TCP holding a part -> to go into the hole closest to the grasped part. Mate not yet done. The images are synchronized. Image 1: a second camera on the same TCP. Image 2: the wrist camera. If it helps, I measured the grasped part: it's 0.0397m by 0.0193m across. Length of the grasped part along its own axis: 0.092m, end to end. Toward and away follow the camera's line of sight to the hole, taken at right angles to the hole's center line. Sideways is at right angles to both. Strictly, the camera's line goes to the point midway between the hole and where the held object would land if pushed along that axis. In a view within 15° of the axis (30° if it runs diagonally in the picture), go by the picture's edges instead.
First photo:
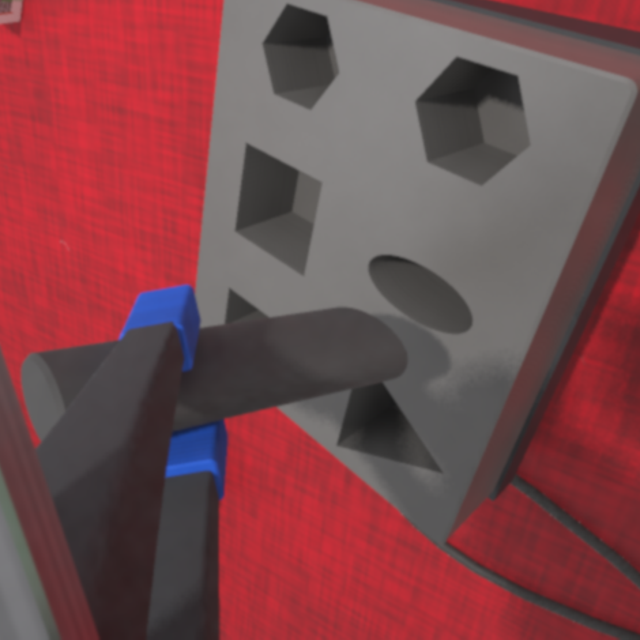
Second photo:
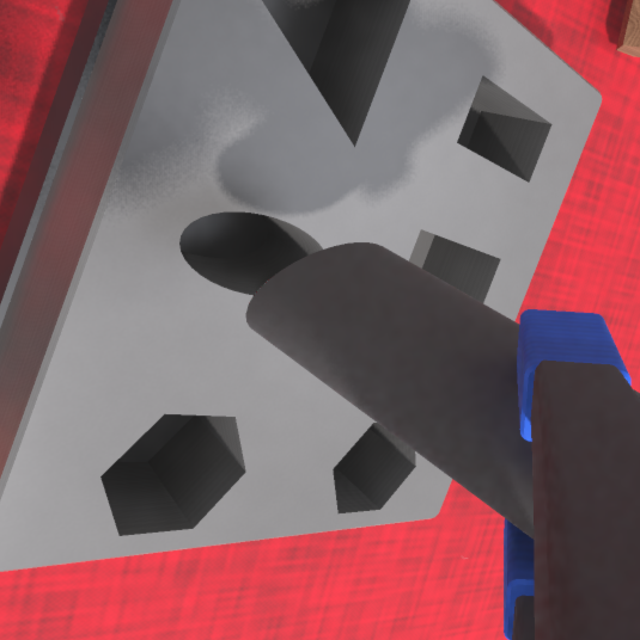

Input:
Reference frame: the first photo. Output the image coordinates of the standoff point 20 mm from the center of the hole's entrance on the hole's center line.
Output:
(380, 314)

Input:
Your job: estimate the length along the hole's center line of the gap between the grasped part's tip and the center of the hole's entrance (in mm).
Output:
32.5 mm

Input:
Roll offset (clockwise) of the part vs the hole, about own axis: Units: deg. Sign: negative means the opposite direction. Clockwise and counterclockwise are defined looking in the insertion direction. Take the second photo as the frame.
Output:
-22

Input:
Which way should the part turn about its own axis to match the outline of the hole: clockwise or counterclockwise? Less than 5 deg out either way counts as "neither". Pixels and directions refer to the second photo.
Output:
Clockwise

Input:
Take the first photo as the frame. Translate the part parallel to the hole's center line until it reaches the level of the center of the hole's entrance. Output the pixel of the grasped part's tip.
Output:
(423, 305)

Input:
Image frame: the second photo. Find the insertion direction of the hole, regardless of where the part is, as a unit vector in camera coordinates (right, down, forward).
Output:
[-0.68, -0.30, 0.66]

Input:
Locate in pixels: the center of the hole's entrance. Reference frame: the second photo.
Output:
(261, 256)

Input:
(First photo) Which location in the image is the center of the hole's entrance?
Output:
(417, 293)

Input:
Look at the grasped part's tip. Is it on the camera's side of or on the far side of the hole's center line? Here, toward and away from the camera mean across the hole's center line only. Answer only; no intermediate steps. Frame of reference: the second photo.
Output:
Camera's side

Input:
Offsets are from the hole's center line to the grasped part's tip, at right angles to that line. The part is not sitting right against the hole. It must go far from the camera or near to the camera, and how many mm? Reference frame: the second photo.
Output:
Far from the camera, by 3.9 mm.

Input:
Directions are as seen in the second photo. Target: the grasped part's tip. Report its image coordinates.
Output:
(323, 284)

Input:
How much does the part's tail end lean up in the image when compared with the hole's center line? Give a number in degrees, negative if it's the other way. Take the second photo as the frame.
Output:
-1

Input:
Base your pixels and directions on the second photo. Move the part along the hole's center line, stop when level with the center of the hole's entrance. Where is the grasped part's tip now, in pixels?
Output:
(253, 242)

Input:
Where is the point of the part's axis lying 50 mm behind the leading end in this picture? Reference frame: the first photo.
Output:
(208, 370)

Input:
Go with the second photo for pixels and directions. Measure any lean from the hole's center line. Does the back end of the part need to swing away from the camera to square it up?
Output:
No

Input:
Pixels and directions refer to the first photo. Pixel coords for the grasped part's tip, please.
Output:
(362, 341)

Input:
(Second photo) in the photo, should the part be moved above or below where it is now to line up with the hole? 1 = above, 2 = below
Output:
2

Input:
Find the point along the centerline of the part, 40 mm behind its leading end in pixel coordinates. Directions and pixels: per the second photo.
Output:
(474, 382)

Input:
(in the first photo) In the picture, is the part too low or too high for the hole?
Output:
It's too low in the picture.

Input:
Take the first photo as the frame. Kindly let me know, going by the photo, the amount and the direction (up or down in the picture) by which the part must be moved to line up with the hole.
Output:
Up, 4.3 mm
